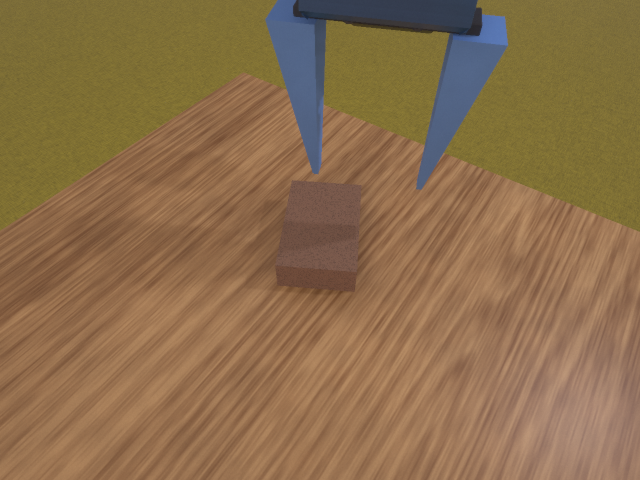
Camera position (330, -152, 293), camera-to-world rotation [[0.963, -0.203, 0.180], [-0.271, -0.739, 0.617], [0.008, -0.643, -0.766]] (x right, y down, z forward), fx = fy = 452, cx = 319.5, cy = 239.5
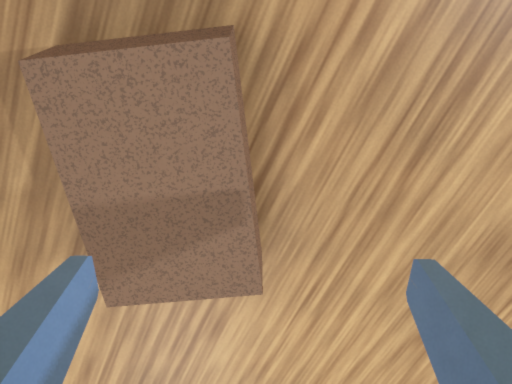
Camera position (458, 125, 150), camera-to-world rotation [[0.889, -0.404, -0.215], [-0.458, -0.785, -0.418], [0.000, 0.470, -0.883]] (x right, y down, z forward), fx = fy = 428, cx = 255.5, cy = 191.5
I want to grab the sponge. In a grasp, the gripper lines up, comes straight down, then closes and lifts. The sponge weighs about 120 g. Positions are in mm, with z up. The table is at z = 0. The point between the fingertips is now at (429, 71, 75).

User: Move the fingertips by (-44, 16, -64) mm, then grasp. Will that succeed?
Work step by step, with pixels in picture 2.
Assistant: Open fingertips: (30, 173) and (224, 175)
Their height above the table: 10 mm
Way in: a finger hits the sponge at (220, 182).
Answer: No

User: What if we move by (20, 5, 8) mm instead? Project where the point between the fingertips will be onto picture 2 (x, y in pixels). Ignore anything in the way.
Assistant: (335, 245)

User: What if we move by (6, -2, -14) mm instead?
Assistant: (278, 237)

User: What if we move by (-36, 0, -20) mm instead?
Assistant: (139, 275)

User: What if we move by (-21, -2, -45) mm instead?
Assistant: (200, 215)
